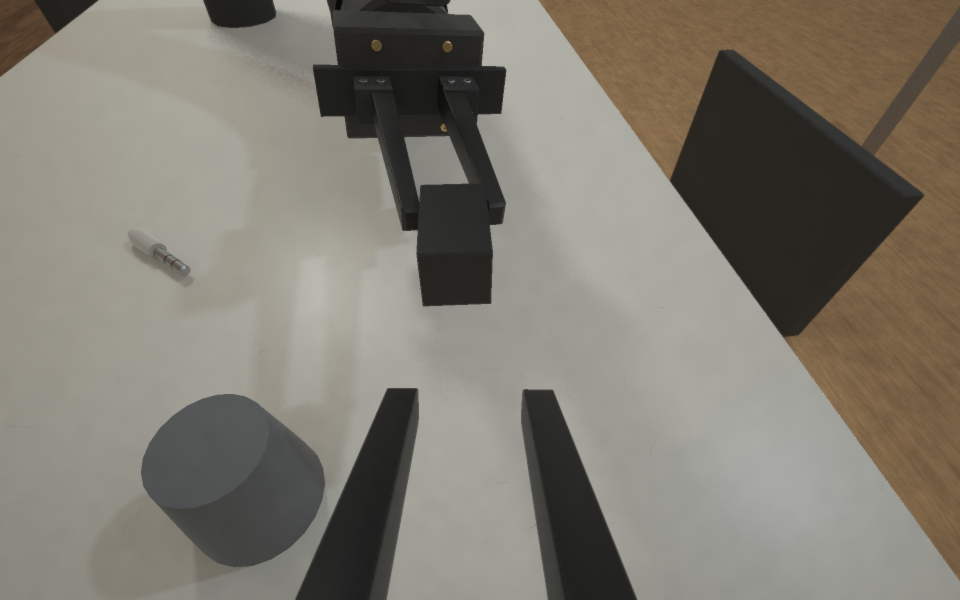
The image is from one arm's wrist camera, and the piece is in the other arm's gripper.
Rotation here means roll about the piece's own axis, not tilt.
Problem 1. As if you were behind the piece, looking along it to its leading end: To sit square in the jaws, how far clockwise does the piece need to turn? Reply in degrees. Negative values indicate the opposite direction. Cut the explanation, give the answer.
-4.7
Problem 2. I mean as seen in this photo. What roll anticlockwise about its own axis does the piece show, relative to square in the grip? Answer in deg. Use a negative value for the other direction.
4.7
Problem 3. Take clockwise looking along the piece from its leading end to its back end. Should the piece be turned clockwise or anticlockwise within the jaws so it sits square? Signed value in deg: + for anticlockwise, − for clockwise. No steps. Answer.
-4.7
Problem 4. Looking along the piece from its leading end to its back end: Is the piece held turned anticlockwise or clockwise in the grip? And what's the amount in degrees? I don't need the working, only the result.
anticlockwise, 4.7 deg
